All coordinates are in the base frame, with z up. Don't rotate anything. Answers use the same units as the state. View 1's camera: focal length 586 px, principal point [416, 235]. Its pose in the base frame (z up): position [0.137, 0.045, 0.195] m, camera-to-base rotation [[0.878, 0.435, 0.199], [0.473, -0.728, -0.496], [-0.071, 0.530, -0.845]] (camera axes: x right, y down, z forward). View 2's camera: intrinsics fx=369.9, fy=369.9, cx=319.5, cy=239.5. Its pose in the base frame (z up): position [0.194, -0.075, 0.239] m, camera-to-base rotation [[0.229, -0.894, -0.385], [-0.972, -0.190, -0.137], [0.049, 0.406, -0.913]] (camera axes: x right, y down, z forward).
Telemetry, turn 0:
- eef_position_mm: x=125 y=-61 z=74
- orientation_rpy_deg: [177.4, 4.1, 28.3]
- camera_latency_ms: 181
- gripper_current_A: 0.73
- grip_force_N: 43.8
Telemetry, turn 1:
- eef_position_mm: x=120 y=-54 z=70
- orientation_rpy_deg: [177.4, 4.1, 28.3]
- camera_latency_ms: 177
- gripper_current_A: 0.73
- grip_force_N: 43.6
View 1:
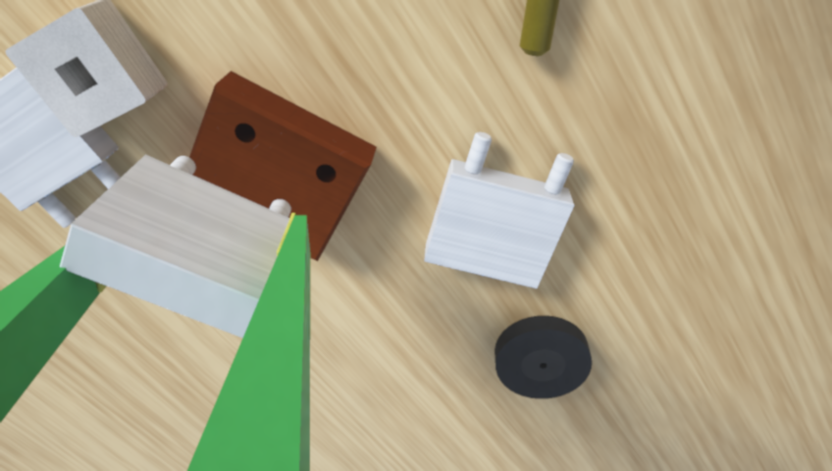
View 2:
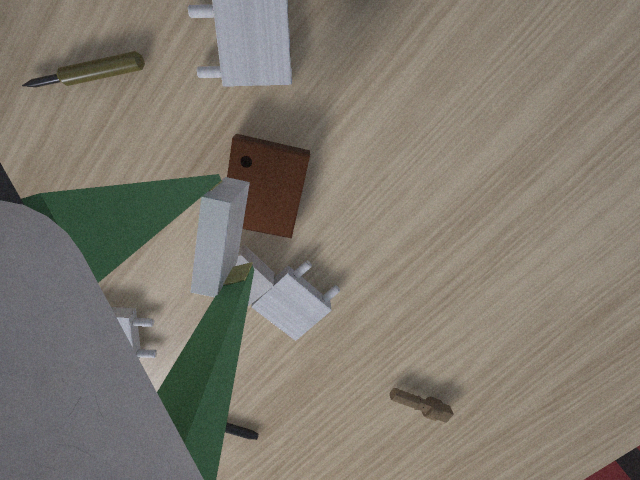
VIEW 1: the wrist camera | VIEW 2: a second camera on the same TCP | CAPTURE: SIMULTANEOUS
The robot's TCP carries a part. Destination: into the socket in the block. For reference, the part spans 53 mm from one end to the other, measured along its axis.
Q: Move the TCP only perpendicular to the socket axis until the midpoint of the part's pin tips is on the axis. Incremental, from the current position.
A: x=8 y=2 z=0
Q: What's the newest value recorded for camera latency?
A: 177 ms
